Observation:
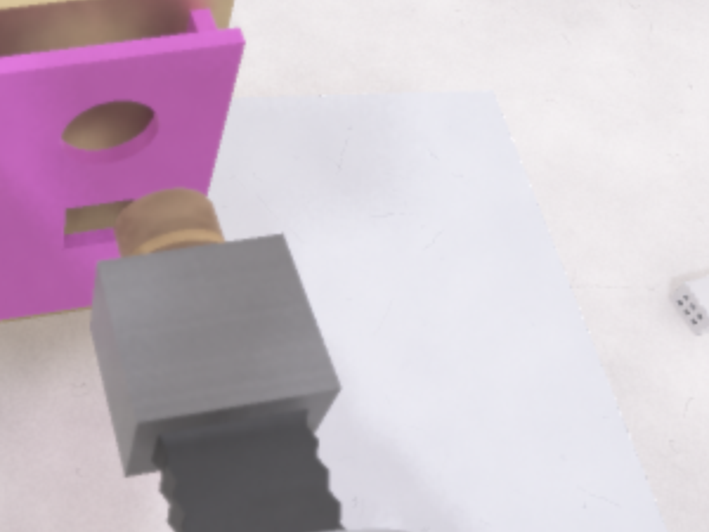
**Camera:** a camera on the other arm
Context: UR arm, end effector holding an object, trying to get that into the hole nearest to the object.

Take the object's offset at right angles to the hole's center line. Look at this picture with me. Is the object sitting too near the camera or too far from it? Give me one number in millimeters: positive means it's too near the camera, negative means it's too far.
+5.5 mm

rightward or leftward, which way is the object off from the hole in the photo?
rightward
